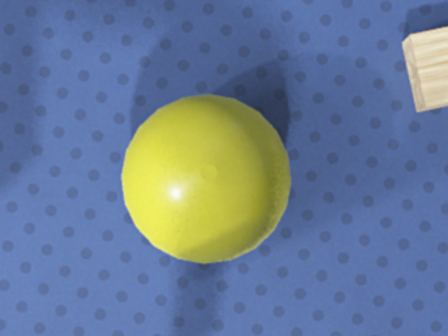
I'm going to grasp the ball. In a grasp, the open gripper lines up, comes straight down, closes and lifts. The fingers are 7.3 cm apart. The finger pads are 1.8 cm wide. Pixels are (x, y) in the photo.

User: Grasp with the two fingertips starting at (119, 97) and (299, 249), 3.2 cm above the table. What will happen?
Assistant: It's held firmly, and lifts cleanly.
